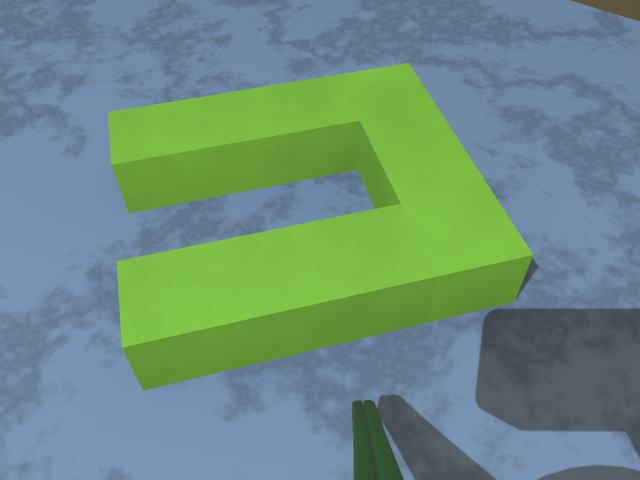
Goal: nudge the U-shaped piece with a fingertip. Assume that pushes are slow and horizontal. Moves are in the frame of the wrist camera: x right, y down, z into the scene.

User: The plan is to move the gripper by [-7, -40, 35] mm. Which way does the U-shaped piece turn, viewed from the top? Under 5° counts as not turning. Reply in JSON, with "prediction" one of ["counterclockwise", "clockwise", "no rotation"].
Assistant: {"prediction": "no rotation"}

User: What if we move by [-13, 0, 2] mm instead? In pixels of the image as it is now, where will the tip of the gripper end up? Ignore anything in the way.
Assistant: [306, 405]

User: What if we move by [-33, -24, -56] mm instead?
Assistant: [155, 347]
